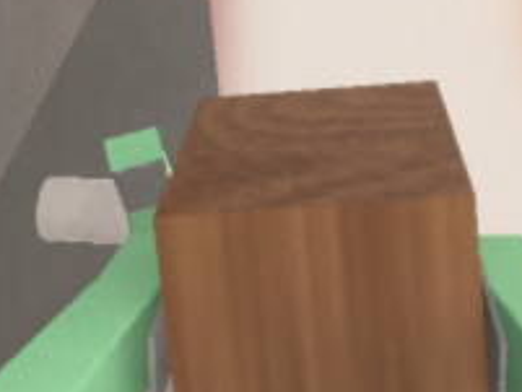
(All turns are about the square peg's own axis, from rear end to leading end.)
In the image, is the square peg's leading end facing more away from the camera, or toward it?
away
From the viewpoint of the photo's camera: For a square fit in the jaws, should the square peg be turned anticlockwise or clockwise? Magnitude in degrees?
5° clockwise
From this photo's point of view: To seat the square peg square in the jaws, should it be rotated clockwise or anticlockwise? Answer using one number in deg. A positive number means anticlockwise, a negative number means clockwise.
-5
